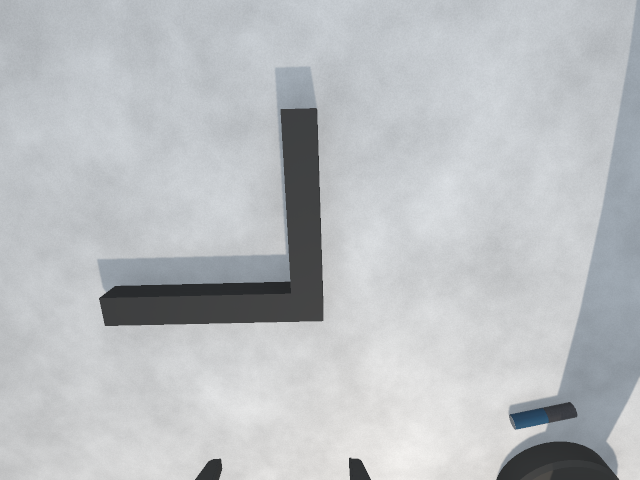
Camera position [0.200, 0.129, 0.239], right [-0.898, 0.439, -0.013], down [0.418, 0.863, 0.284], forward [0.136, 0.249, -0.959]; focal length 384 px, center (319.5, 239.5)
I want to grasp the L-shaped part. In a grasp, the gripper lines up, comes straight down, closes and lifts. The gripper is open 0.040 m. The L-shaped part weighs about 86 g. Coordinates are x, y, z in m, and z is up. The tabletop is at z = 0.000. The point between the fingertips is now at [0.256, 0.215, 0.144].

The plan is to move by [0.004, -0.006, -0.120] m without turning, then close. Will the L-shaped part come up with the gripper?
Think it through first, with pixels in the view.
Open fingertips: [261, 293] and [326, 292]
Their height above the table: 0.025 m
Way in: clear.
Between the pads: nothing. They close 0.005 m short of it.
Answer: No.

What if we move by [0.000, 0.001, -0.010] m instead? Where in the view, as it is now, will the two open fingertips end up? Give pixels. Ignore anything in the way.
[230, 441] and [348, 440]

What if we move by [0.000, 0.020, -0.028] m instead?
[265, 441] and [366, 440]
